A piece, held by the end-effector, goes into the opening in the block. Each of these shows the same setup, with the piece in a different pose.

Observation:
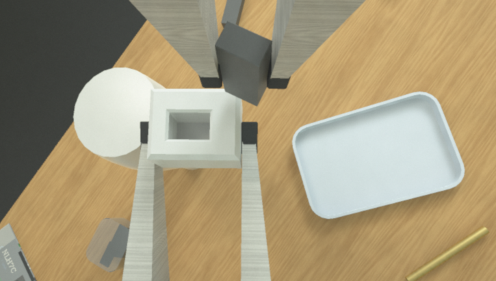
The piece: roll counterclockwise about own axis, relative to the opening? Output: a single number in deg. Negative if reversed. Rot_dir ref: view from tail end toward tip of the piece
-25.7

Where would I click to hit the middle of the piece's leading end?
(245, 89)

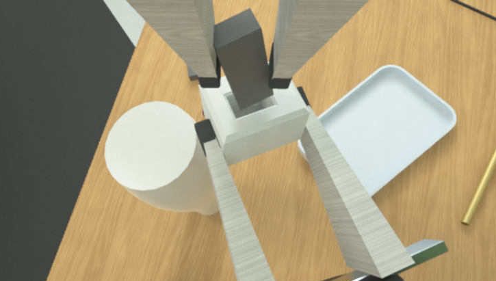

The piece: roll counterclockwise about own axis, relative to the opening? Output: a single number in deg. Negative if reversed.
-0.1

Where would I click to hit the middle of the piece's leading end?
(253, 94)
